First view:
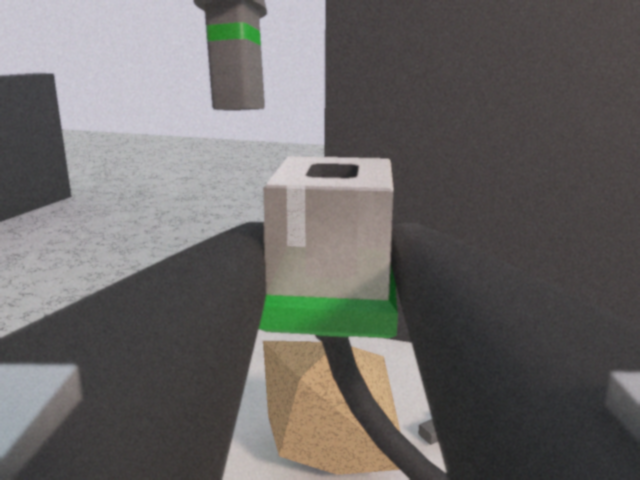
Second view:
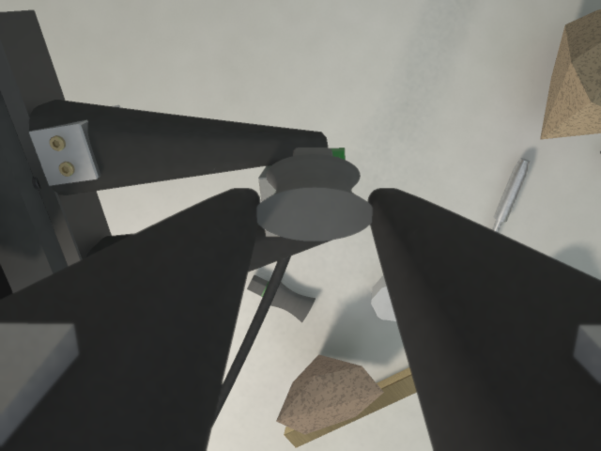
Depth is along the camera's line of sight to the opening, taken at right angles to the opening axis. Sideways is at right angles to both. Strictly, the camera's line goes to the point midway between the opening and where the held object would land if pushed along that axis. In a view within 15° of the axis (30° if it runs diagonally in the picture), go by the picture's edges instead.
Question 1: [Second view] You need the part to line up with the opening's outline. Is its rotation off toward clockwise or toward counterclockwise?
It's off toward clockwise.
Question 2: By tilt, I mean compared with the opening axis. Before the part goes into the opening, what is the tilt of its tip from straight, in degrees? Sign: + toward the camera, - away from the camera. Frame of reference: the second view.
-7°
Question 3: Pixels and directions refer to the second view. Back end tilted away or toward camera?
toward
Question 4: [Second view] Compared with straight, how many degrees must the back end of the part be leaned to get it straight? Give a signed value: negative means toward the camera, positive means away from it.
+7°
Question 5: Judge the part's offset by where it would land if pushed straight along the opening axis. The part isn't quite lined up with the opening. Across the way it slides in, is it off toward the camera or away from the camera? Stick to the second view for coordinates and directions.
toward
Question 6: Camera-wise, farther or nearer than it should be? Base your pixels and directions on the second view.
Nearer
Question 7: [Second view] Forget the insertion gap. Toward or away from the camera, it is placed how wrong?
Too much toward the camera
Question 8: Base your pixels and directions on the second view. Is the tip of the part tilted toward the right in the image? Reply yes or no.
no
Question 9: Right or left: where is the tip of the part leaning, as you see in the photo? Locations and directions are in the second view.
left
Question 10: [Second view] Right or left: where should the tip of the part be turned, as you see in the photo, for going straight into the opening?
right
